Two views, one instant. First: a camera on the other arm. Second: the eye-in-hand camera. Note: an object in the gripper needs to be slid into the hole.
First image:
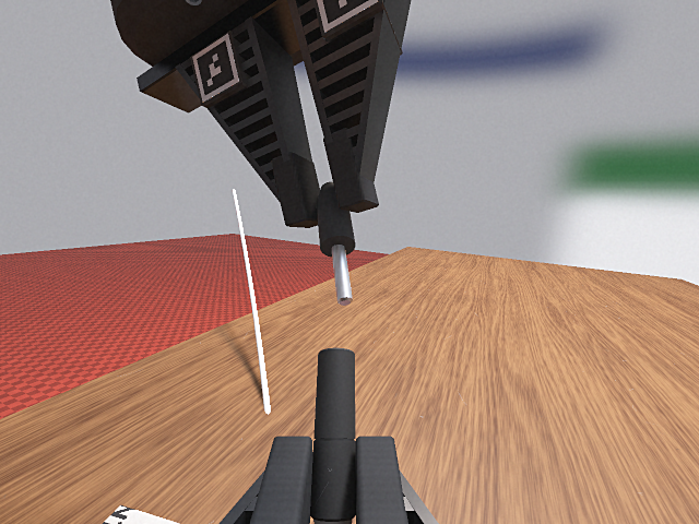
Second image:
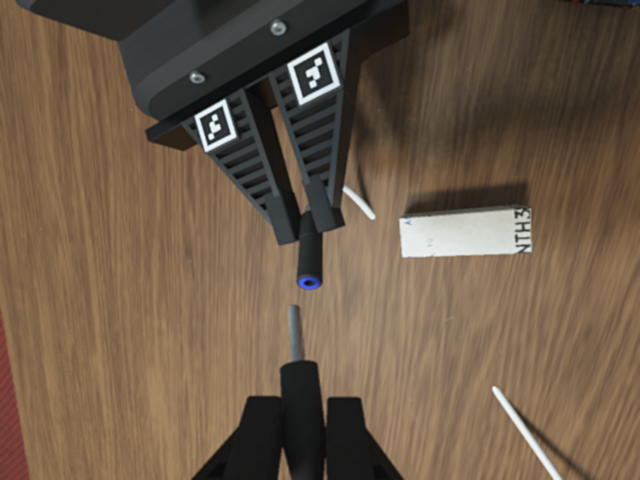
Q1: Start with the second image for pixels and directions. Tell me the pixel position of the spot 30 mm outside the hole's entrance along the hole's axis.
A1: [305, 375]

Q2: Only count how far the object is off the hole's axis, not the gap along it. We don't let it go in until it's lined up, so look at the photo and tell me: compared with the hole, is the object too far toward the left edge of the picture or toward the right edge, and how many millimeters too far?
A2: Toward the left edge, 5 mm

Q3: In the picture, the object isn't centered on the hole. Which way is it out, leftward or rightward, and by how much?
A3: Leftward, 5 mm

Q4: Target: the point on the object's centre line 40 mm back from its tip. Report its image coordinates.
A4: [307, 472]

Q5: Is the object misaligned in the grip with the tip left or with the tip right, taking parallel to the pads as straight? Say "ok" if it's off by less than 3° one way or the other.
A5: left

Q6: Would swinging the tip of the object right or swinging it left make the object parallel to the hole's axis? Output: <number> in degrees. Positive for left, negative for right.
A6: -8

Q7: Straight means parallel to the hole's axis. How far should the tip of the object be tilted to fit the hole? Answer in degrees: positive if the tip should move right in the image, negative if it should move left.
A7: +8°

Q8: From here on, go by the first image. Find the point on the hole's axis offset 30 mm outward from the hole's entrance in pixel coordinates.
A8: [338, 251]

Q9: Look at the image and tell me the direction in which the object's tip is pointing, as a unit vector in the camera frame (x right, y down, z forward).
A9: [0.12, 0.82, -0.56]

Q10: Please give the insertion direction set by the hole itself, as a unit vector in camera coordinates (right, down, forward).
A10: [0.00, 0.86, -0.51]

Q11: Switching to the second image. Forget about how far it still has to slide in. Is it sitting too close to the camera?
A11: Yes

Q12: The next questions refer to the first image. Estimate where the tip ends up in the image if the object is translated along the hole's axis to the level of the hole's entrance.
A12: [344, 346]

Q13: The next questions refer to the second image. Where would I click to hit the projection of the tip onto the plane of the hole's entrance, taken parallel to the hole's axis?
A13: [296, 276]

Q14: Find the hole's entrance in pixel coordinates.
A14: [309, 283]

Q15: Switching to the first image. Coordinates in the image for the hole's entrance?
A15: [336, 352]

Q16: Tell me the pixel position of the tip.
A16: [345, 302]

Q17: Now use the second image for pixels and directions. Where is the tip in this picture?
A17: [294, 306]
